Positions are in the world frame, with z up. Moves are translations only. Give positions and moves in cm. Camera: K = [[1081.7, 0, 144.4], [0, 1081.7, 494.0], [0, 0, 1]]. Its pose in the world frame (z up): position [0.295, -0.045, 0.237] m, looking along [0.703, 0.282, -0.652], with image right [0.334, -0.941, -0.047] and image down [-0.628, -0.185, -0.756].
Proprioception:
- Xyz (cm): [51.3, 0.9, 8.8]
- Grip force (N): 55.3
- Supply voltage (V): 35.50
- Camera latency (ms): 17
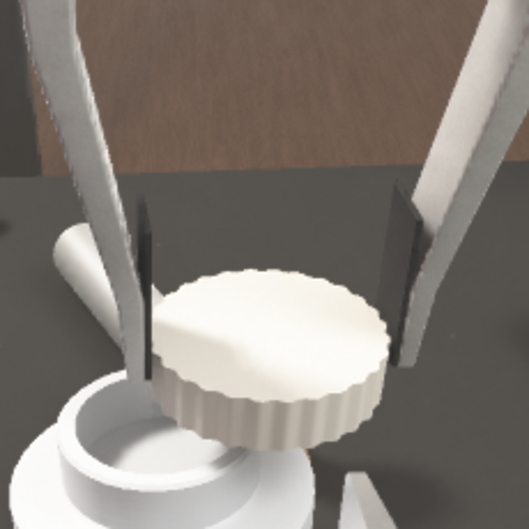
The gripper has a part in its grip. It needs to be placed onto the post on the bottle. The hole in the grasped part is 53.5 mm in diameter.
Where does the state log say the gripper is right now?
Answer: [51.3, 0.9, 8.8]

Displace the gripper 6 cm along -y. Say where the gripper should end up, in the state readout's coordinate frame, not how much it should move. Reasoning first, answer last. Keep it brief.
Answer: Now at [51.3, 0.9, 8.8]
Move by [0.0, -6.0, 0.0]
x: 51.3 + 0.0 = 51.3
y: 0.9 - 6.0 = -5.1
z: 8.8 + 0.0 = 8.8
=> [51.3, -5.1, 8.8]

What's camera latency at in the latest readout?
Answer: 17 ms
